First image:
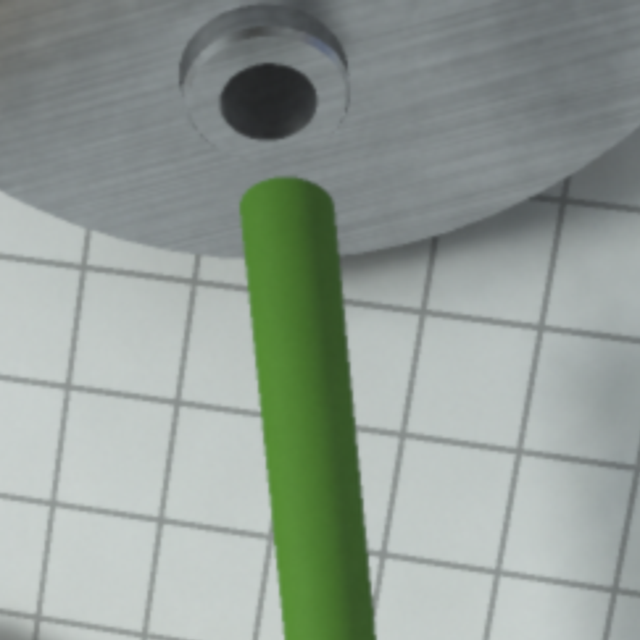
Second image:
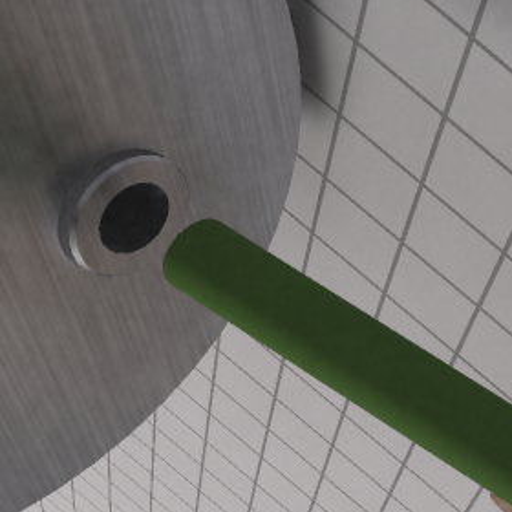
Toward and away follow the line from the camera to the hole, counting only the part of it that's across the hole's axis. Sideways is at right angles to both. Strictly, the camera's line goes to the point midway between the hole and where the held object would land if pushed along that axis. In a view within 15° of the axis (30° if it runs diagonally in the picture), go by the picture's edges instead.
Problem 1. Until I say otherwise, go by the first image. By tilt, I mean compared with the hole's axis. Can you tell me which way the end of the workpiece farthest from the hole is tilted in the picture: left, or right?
Left

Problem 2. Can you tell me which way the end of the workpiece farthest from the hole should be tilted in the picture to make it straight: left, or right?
Right
